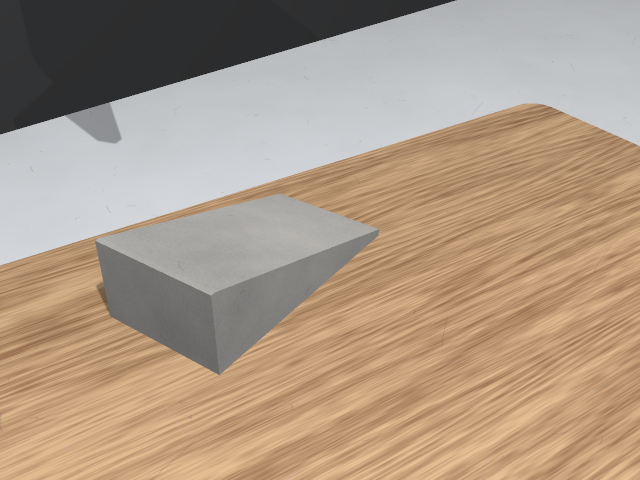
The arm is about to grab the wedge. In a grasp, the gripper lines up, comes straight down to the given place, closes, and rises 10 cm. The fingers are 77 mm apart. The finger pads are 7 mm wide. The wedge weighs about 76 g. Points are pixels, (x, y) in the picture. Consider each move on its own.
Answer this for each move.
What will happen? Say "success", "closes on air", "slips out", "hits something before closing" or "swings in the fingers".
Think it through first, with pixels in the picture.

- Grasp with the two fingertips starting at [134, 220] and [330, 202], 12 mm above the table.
Way in: clear.
The fingers overlap it by 4 mm from their tips.
They meet a corner or a slope.
That's too steep for friction to hold.
Answer: slips out

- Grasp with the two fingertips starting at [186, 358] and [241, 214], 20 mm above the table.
Way in: clear.
The fingers overlap it by 11 mm from their tips.
They meet a corner or a slope.
That's too steep for friction to hold.
Answer: slips out
